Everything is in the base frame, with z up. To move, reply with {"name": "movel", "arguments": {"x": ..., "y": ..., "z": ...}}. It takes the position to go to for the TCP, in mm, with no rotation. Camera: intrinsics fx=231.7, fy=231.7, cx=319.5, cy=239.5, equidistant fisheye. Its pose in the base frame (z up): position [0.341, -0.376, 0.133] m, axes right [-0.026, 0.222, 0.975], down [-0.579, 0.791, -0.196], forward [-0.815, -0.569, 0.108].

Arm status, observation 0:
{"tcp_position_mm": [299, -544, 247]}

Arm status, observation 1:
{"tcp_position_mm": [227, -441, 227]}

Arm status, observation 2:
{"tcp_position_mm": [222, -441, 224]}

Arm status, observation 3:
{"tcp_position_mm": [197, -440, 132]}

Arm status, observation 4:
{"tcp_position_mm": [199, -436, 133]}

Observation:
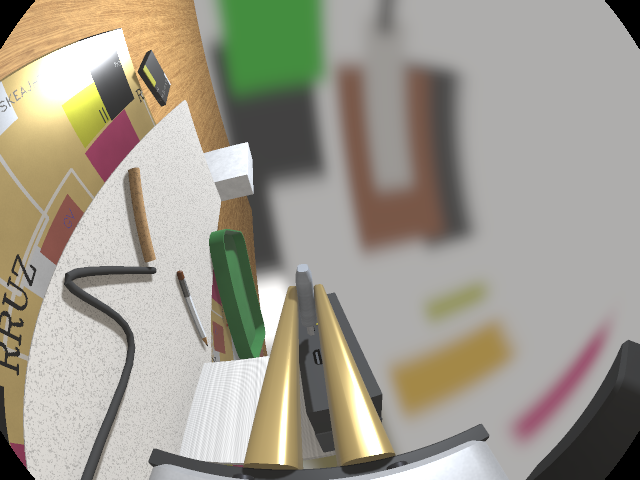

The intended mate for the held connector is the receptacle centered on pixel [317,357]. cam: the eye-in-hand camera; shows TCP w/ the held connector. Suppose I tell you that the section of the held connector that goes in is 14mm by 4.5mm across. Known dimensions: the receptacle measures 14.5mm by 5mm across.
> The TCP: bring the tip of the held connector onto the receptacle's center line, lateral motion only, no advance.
{"name": "movel", "arguments": {"x": 211, "y": -420, "z": 133}}
